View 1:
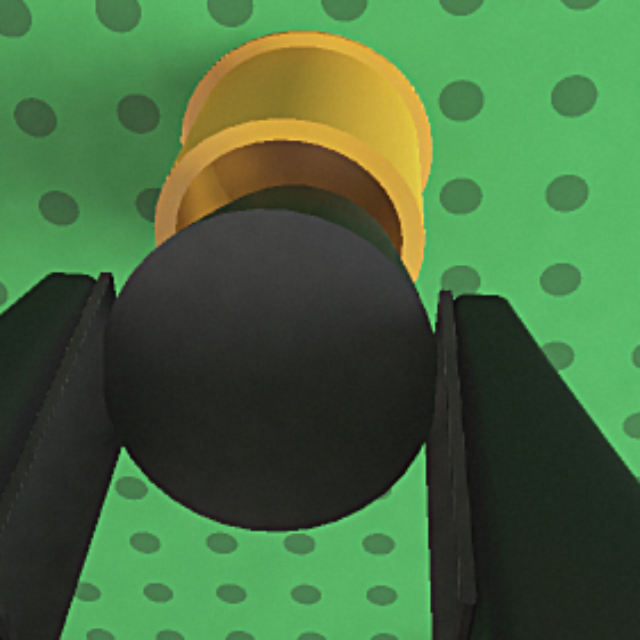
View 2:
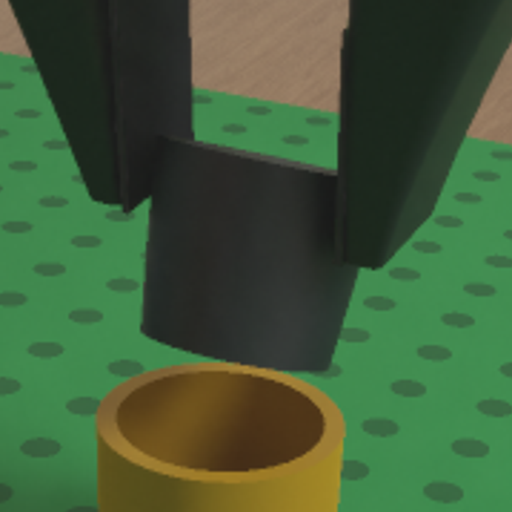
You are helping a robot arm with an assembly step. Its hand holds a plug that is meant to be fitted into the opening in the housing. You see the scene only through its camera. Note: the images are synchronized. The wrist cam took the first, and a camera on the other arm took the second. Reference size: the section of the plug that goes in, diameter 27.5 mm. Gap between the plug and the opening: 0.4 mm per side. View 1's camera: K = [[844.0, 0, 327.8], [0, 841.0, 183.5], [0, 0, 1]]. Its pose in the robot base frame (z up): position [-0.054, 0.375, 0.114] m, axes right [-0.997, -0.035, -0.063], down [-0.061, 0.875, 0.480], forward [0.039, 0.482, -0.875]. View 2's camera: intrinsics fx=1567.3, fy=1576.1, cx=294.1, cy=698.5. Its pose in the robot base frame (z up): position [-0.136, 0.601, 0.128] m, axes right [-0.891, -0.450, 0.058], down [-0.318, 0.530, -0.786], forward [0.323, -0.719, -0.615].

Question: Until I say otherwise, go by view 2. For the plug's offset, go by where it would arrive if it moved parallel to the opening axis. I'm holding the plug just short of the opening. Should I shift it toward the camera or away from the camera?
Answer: I should shift it away from the camera.
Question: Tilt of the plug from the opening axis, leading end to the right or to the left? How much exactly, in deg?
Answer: left, 9 degrees
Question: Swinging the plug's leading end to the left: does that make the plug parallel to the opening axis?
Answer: no
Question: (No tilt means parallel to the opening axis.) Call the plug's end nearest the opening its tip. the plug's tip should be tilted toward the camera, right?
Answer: no
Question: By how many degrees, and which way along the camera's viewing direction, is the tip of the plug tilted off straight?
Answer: 17° toward the camera
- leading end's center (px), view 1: (294, 294)
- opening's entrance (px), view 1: (288, 242)
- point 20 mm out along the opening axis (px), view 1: (268, 346)
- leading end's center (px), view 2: (235, 348)
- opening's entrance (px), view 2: (221, 419)
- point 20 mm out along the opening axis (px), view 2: (225, 278)
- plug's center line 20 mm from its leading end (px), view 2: (264, 190)
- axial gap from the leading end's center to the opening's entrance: 10.8 mm
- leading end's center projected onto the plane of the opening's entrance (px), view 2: (232, 422)
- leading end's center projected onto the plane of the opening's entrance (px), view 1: (303, 242)
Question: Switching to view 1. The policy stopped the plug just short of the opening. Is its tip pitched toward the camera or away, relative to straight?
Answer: Its tip is pitched away from the camera.
